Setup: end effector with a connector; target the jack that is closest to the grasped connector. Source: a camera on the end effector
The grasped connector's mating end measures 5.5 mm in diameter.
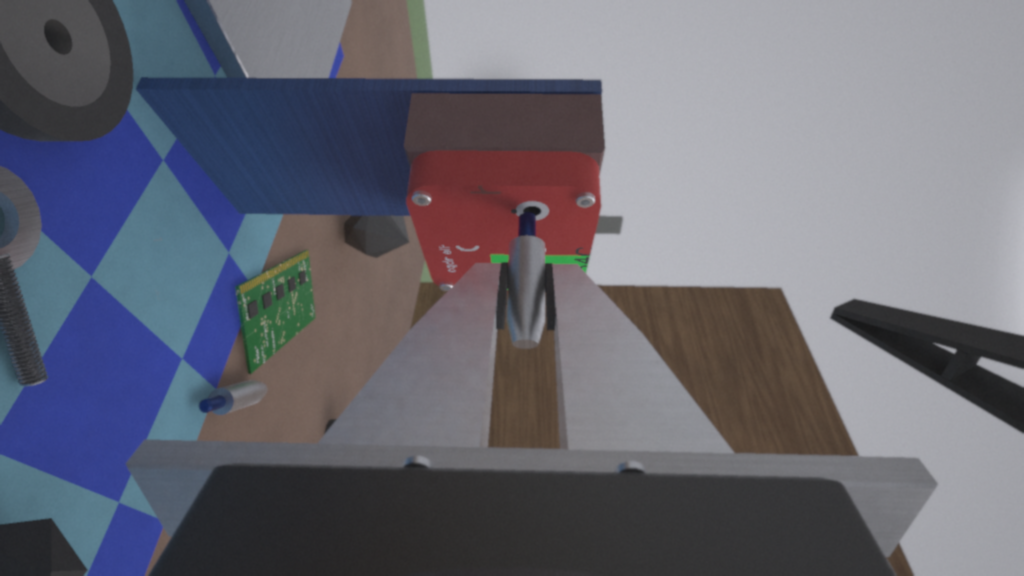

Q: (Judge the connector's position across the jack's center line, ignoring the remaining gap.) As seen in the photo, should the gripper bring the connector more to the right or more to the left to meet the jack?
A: It should bring it more to the right.

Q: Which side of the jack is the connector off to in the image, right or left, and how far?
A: Left, 2 mm
